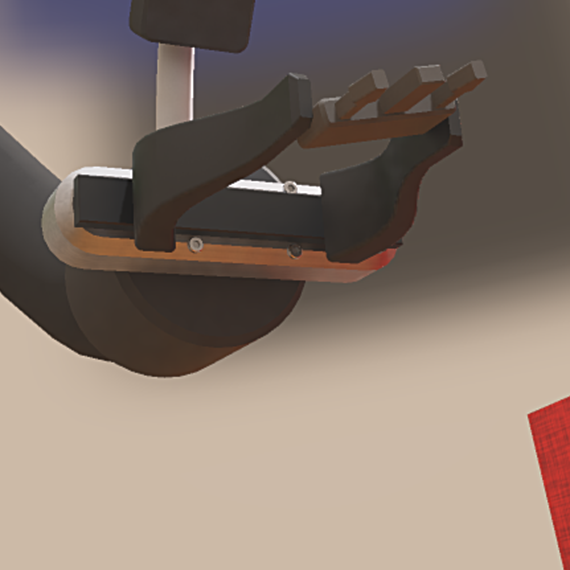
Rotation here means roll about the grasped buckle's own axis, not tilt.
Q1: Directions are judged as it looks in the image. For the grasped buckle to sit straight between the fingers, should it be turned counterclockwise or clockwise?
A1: clockwise

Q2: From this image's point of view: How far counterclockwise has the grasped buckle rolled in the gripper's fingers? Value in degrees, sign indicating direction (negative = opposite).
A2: 13

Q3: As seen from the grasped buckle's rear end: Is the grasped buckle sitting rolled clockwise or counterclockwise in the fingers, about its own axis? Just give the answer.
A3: clockwise

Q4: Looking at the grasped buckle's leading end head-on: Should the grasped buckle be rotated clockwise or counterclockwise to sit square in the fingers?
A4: clockwise
